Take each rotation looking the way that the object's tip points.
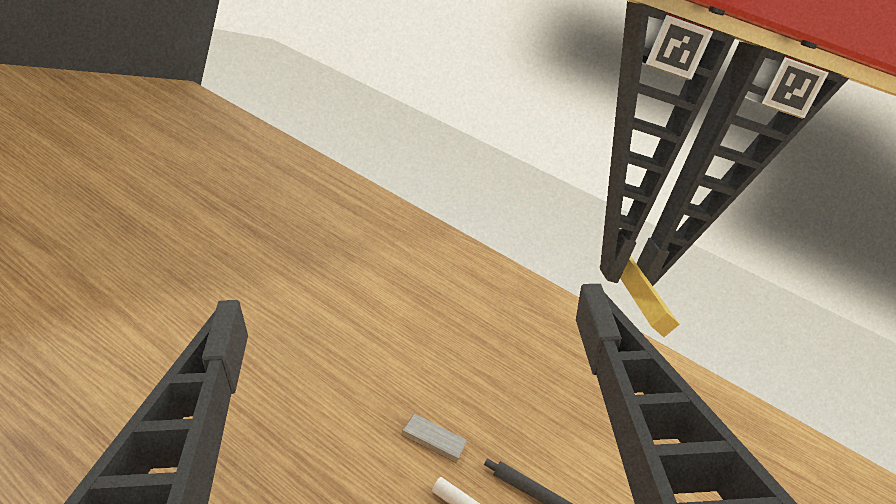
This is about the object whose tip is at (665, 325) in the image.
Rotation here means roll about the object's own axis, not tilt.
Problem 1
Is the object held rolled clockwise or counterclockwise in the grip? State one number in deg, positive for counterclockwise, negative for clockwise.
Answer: +24.9
